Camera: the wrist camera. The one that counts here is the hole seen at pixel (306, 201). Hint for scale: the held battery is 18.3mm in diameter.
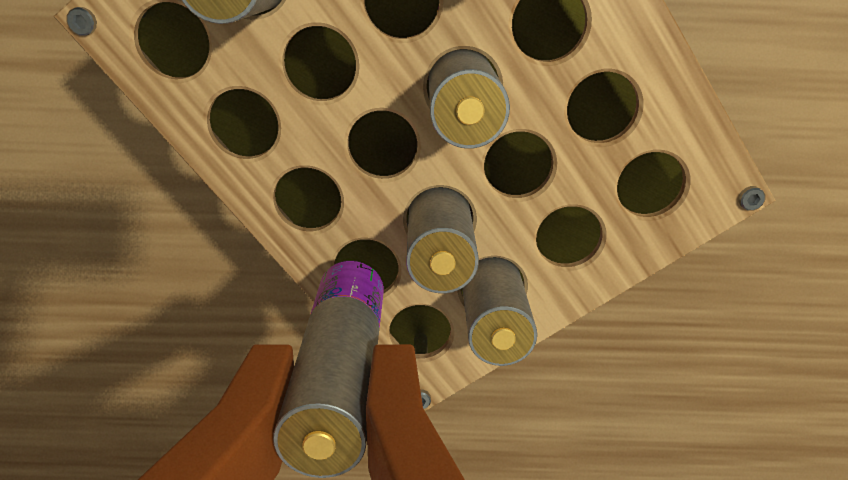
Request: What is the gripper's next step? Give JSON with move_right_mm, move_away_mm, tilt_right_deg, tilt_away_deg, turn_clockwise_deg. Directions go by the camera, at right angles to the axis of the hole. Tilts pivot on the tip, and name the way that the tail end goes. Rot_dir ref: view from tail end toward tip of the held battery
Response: {"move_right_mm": -19.9, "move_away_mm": -17.2, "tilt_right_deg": 0, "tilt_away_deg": 0, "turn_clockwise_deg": 0}
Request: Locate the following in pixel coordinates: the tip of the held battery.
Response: (351,289)
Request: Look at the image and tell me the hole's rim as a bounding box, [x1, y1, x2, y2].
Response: [272, 168, 340, 232]
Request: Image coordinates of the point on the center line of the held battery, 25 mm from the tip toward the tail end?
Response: (342,335)
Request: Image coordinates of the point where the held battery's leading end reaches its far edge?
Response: (342,315)
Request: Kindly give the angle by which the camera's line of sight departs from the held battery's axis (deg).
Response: 28
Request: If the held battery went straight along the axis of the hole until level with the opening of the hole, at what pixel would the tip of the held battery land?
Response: (355,272)
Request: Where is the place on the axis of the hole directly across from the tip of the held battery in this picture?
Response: (300,214)
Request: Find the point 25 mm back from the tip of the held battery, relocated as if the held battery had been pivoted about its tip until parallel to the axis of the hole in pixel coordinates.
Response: (341,335)
